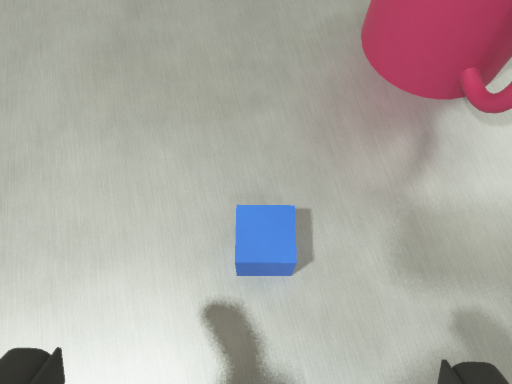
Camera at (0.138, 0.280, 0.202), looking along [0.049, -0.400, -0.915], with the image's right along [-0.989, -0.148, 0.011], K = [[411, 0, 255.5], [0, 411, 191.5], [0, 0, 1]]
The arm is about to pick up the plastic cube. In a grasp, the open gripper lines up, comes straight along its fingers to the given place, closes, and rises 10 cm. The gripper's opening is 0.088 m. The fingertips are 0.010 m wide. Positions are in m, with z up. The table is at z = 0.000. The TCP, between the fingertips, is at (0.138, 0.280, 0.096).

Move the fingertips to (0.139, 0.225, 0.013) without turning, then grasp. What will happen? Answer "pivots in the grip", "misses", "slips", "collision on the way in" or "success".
success

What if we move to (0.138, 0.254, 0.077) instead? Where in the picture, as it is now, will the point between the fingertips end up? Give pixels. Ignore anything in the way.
(264, 278)

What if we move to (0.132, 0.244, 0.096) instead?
(295, 231)

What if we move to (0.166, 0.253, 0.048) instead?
(189, 280)

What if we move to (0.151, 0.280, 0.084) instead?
(203, 362)
